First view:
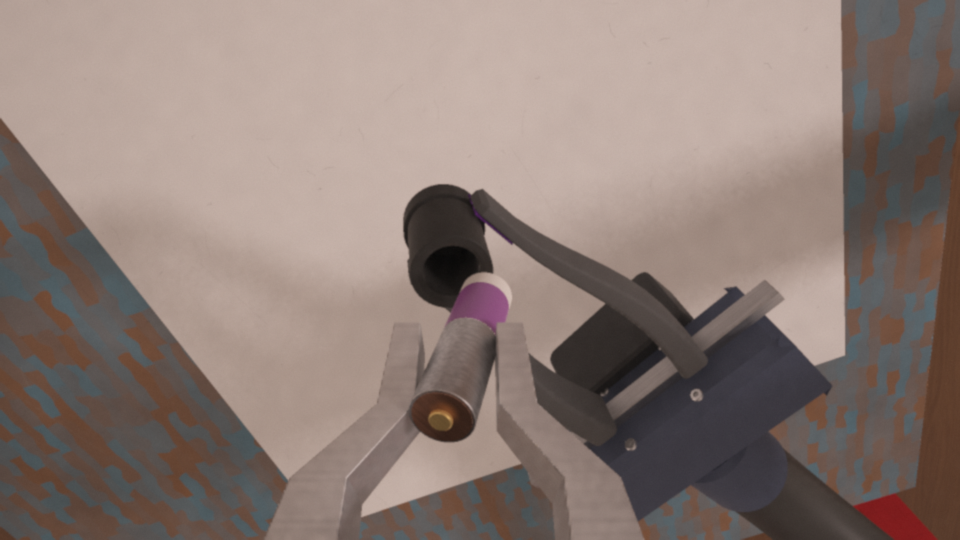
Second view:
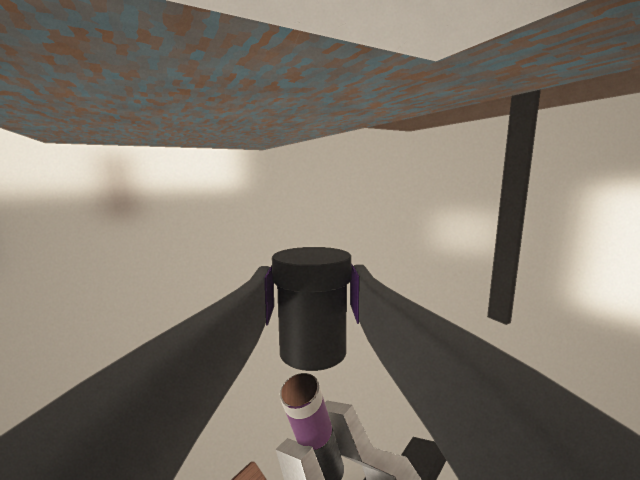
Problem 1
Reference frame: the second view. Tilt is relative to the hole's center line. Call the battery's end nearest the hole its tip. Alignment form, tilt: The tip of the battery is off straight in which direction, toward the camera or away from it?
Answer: The tip is off straight by 14.3° toward the camera.
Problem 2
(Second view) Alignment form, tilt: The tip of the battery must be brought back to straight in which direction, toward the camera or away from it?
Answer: The tip must be brought back 14.3° away from the camera.
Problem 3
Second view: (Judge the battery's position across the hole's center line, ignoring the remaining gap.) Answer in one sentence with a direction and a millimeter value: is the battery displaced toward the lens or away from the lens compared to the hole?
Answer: It is displaced 7.5 mm toward the lens.
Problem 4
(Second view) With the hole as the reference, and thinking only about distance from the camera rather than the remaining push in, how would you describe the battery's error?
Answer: Closer to the camera than the target
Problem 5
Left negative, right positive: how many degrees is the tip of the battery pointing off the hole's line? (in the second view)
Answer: -12.3°
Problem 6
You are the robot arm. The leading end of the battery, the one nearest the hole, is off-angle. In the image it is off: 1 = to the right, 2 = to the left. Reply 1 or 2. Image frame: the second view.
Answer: 2
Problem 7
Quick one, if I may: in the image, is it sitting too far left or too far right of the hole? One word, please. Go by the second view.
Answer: left
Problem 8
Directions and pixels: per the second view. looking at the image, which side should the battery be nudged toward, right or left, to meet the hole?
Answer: right
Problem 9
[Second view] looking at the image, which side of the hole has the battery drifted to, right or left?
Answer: left
